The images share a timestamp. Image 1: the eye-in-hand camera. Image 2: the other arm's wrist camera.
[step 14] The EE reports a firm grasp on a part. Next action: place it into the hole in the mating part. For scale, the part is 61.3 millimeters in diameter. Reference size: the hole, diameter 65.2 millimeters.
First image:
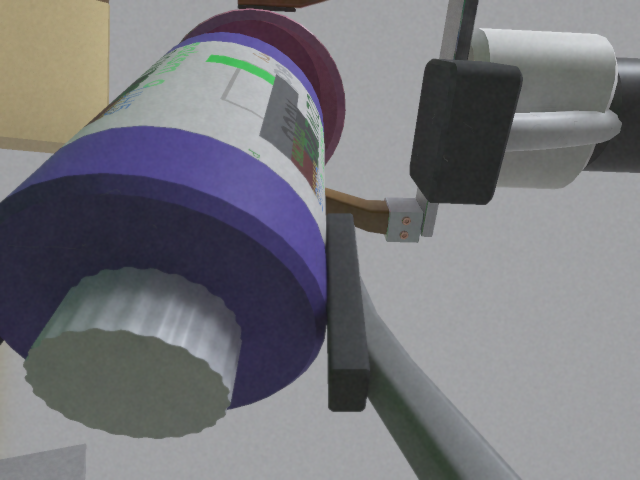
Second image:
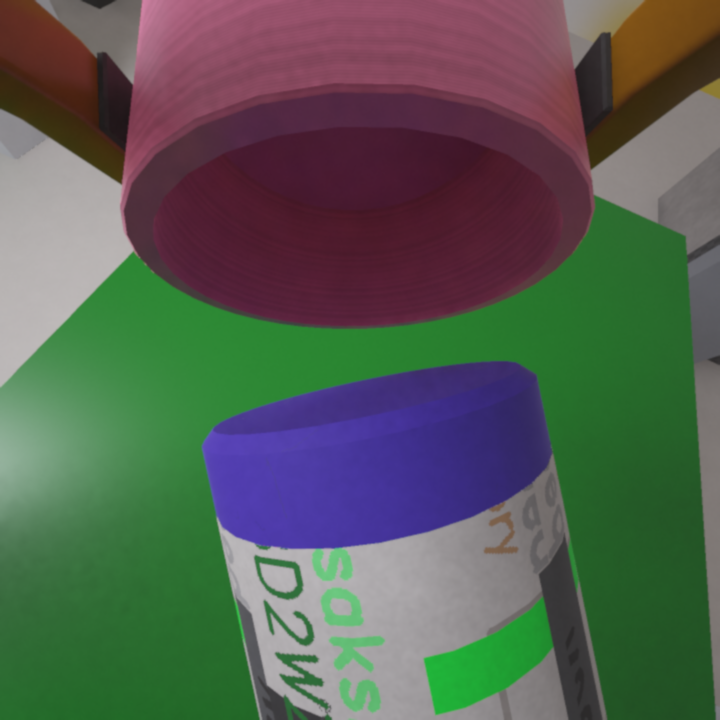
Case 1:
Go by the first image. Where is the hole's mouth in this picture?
(257, 113)
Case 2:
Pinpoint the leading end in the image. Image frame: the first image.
(236, 127)
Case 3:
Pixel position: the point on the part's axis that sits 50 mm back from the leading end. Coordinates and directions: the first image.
(204, 207)
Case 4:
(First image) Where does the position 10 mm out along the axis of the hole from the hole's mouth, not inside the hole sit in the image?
(258, 119)
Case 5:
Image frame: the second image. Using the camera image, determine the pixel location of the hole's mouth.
(358, 278)
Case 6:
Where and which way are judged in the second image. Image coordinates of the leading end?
(365, 390)
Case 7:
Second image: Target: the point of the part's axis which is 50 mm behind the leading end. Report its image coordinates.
(415, 630)
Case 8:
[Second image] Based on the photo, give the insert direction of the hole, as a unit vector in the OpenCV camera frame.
[-0.02, -0.99, 0.17]
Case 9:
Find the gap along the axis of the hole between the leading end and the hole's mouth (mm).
20.1 mm
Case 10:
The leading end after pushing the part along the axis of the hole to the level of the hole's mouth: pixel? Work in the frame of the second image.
(362, 295)
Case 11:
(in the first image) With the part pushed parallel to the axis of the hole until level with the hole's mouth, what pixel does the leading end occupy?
(235, 115)
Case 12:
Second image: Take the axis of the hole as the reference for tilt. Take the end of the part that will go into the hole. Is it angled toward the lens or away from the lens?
Toward the lens
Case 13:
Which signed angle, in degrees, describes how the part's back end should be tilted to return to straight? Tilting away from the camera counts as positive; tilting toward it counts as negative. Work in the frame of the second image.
-10°
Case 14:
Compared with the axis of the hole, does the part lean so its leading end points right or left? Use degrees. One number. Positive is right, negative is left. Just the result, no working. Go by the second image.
-10
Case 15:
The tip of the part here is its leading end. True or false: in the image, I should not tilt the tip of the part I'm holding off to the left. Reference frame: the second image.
True
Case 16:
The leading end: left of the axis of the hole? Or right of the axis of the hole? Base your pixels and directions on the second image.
Right
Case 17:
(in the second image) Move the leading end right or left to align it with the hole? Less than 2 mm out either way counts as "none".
none
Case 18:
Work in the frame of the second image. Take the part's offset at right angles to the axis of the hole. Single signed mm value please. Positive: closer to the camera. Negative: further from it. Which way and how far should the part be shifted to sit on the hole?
8.4
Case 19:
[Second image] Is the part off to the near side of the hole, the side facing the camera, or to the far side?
far
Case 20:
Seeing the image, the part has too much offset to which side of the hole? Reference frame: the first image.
The left
